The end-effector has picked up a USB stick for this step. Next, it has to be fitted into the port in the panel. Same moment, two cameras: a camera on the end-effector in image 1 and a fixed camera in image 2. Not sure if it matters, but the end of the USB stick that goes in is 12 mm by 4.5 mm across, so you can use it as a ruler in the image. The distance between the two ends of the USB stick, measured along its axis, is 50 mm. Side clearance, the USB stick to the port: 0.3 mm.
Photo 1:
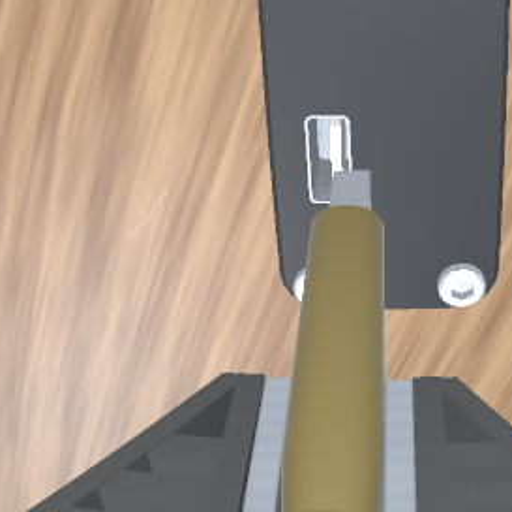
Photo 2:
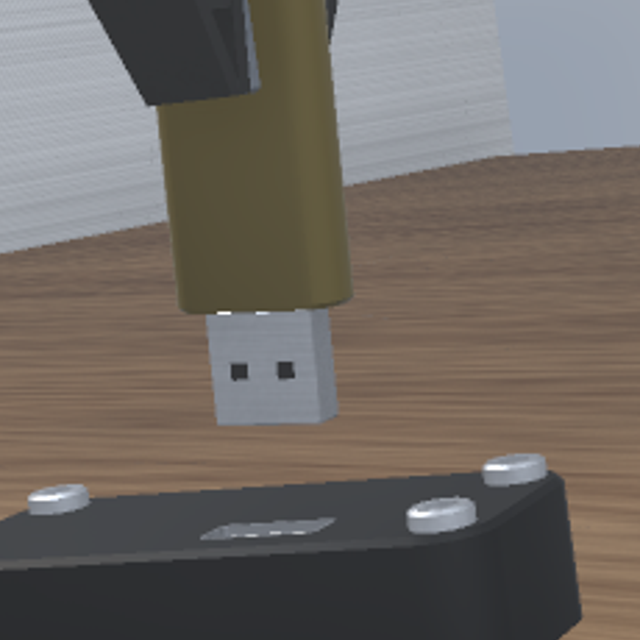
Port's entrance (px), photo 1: (329, 160)
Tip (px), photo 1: (352, 209)
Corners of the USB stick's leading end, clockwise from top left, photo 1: (332, 168), (370, 169), (371, 248), (335, 248)
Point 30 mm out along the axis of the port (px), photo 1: (311, 299)
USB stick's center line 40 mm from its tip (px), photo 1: (337, 468)
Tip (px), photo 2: (278, 421)
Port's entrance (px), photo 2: (267, 529)
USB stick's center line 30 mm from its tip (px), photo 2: (248, 132)
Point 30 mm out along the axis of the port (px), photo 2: (224, 241)
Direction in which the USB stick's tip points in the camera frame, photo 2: [0.08, 0.99, 0.13]
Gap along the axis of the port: 11 mm
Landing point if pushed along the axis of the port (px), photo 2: (292, 520)
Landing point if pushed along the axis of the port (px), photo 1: (355, 168)
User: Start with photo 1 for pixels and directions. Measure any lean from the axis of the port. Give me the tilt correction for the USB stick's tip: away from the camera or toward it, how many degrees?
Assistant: Away from the camera, 3°
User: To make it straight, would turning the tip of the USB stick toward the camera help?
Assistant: No
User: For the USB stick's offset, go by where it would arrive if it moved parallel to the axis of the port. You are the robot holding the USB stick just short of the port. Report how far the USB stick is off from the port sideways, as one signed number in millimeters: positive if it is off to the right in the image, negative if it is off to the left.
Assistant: +4 mm
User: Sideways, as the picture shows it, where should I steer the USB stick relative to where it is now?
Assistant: Further left
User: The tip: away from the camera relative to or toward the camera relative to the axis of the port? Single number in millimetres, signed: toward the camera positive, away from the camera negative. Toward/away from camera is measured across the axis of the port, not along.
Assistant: -1
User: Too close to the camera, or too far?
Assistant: Too far.
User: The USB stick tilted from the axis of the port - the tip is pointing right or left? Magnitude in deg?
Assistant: 0 deg
